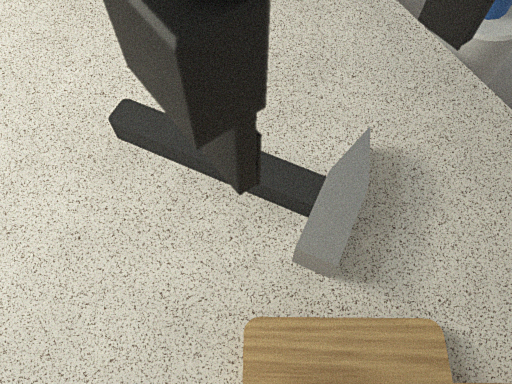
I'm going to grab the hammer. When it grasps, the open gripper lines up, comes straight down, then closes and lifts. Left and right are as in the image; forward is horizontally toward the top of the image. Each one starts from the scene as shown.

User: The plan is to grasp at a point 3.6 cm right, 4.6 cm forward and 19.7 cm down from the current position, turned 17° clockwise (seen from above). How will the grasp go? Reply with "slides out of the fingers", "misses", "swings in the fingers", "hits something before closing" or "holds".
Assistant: hits something before closing

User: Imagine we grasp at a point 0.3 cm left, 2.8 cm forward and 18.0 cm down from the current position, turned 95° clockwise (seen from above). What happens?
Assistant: A finger hits the hammer on the way in.
